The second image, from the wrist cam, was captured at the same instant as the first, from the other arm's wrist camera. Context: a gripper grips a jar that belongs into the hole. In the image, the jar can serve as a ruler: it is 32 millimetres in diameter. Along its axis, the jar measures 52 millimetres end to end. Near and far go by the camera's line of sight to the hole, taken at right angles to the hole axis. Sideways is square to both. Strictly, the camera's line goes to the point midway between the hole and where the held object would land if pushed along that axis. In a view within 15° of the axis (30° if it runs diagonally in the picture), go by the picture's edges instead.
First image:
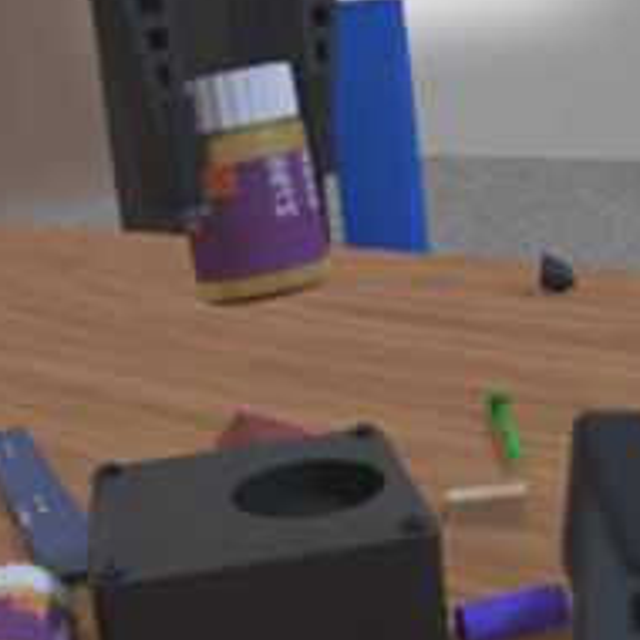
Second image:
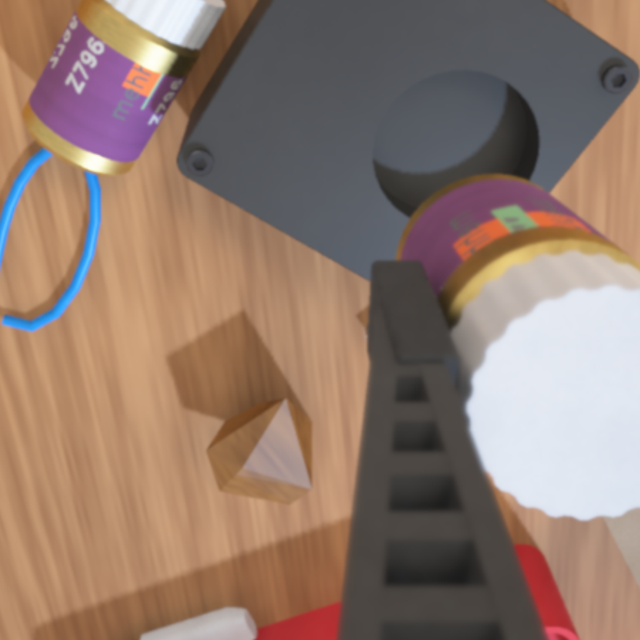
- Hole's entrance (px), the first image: [308, 487]
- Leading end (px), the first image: [267, 291]
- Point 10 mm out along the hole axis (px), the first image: [303, 450]
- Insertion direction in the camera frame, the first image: [0.11, 0.96, 0.25]
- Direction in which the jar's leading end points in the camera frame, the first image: [0.19, 0.97, 0.16]
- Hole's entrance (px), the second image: [456, 152]
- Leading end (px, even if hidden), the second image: [483, 258]
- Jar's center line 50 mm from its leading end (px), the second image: [590, 398]
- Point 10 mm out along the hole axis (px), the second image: [465, 166]
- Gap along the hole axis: 53 mm
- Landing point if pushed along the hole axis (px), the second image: [428, 159]
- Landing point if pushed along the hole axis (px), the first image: [293, 497]
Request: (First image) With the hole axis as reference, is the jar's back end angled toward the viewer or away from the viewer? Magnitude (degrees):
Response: Away, 5.3°
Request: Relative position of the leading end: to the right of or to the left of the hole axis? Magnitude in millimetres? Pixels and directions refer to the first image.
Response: Left, 4 mm
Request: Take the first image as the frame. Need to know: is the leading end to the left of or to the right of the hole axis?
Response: Left
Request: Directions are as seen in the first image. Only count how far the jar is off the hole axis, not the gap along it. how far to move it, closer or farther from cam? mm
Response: farther, 5 mm
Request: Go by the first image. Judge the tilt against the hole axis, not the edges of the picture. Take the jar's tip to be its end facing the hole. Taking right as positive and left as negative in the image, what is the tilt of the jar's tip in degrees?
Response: 4.2°
